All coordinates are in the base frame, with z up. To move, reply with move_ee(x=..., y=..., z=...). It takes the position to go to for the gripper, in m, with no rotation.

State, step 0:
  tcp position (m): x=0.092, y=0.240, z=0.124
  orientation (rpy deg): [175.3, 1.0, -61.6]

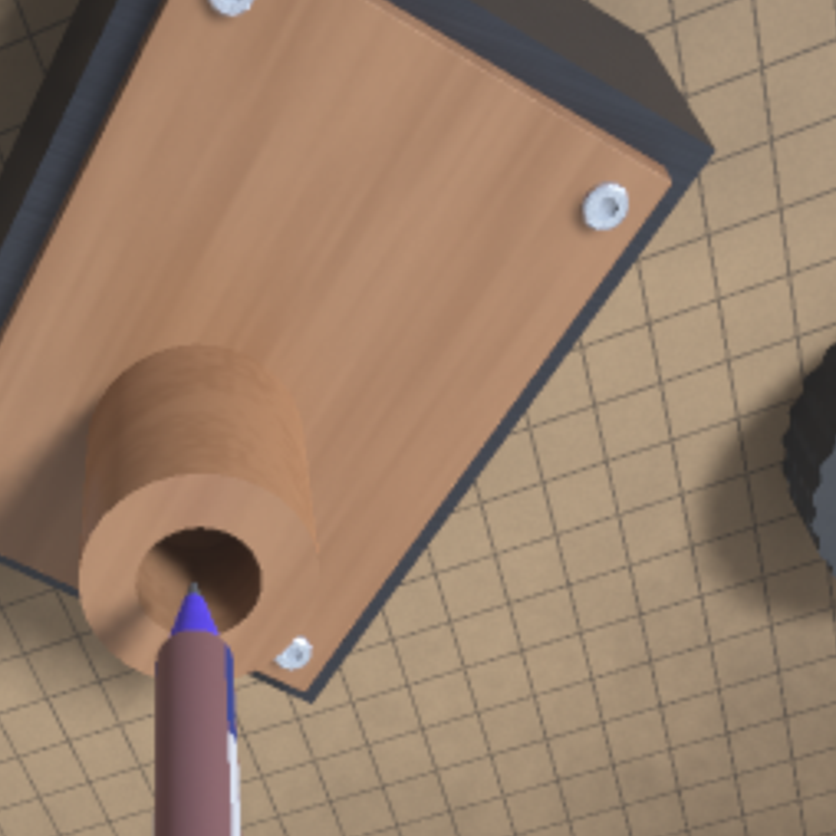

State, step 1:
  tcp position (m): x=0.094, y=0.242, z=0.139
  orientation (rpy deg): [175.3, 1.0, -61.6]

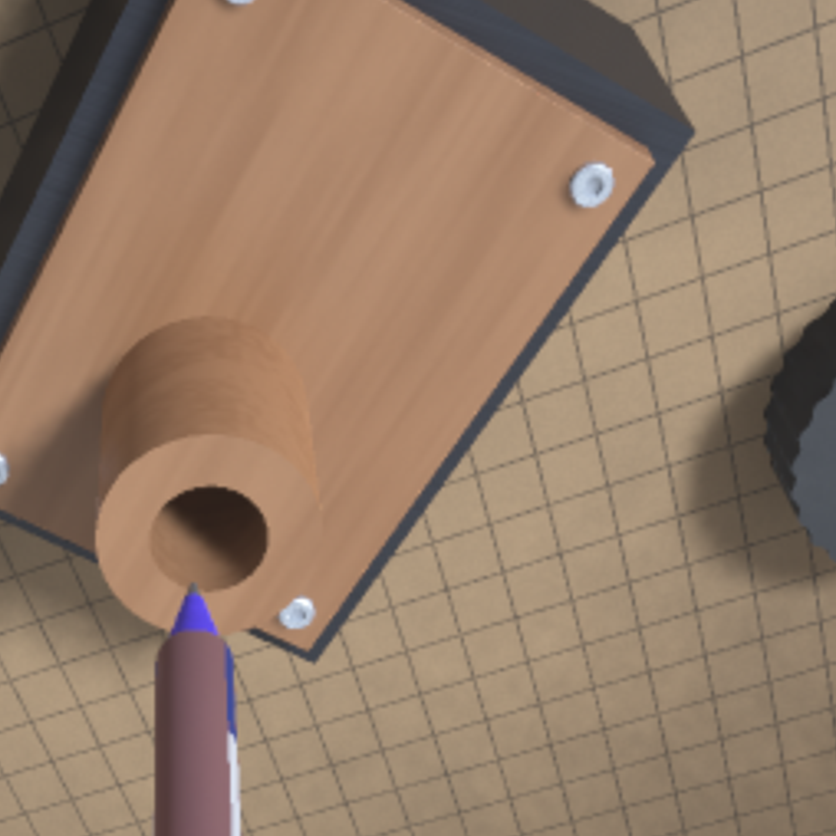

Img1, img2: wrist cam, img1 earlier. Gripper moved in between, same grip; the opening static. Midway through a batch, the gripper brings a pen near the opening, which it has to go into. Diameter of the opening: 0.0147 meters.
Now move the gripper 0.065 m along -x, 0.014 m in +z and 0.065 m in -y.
move_ee(x=0.029, y=0.177, z=0.153)
